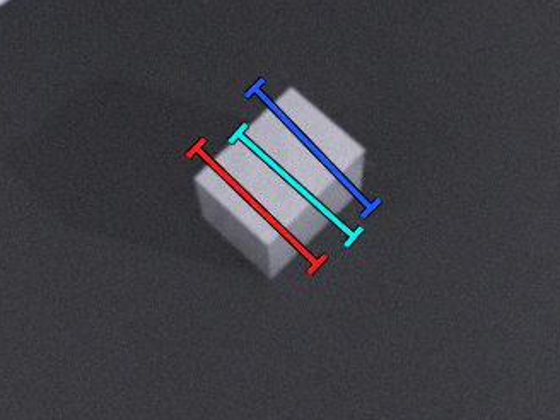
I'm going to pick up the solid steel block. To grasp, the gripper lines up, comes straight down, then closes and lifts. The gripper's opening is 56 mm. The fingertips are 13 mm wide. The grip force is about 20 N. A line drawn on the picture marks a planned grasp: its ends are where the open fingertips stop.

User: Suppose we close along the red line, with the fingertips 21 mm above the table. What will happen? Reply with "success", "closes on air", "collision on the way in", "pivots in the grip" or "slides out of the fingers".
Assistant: success
